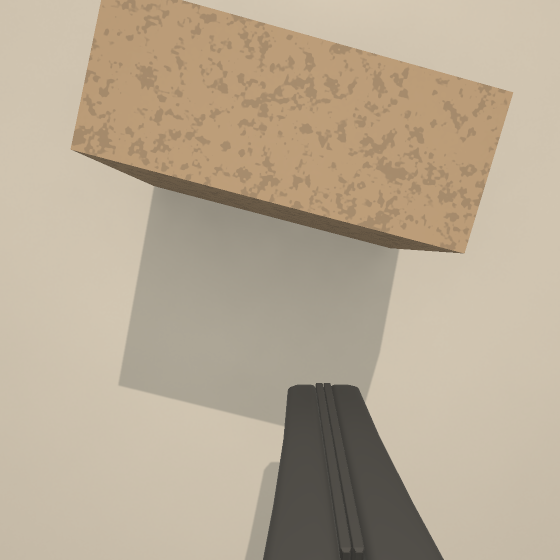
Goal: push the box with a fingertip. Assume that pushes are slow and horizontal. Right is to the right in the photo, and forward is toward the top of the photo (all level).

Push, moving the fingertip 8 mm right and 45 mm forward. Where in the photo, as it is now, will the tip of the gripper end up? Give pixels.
(361, 185)

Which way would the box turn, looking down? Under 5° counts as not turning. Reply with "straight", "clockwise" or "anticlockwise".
anticlockwise
